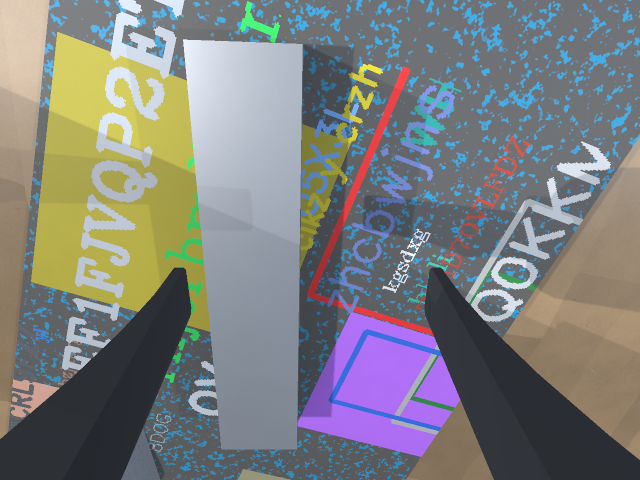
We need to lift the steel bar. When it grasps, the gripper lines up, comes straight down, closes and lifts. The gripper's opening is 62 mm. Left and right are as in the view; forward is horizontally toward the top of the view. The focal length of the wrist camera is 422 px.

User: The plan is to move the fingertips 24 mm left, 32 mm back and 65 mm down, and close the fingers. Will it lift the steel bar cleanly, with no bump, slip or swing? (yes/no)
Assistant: yes

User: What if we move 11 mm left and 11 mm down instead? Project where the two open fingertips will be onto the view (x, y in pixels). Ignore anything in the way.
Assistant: (158, 270) and (378, 269)

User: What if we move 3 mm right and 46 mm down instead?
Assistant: (229, 221) and (402, 222)
